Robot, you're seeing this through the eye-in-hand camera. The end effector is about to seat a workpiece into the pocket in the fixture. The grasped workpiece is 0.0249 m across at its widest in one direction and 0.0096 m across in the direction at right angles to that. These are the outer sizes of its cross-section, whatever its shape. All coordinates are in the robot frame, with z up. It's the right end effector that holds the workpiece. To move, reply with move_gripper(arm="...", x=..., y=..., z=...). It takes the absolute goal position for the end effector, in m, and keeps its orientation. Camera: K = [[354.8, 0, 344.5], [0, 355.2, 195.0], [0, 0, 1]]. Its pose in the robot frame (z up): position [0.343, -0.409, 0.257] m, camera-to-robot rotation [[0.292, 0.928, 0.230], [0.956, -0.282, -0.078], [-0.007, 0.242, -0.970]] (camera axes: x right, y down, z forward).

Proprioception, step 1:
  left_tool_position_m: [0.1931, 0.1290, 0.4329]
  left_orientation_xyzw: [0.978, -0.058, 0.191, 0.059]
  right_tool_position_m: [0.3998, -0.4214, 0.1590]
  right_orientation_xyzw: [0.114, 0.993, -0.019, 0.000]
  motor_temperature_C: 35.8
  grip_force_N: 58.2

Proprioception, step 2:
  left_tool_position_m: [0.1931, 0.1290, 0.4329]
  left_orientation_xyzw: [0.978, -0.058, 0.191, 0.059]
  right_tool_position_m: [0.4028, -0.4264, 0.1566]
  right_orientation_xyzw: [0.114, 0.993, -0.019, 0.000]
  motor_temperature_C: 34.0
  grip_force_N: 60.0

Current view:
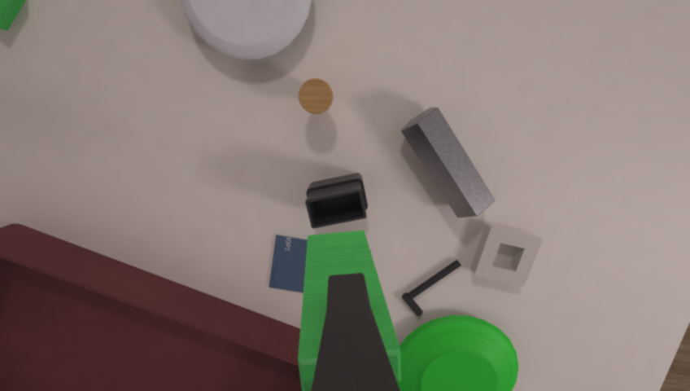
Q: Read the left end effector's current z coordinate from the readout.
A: 0.4329
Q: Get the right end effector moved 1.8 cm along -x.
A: move_gripper(arm="right", x=0.3848, y=-0.4264, z=0.1566)
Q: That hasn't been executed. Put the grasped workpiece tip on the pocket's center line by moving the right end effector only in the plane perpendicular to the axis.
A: move_gripper(arm="right", x=0.4011, y=-0.4278, z=0.1566)
